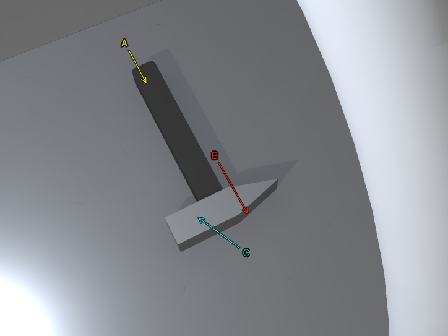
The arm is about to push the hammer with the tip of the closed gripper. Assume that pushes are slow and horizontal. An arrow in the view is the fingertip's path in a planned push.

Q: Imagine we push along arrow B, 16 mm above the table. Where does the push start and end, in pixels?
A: From (218, 163) to (247, 212)

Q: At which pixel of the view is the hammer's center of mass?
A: (212, 206)

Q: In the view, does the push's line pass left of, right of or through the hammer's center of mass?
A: Right of it

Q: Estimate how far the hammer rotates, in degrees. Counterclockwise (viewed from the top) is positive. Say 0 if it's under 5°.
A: -33
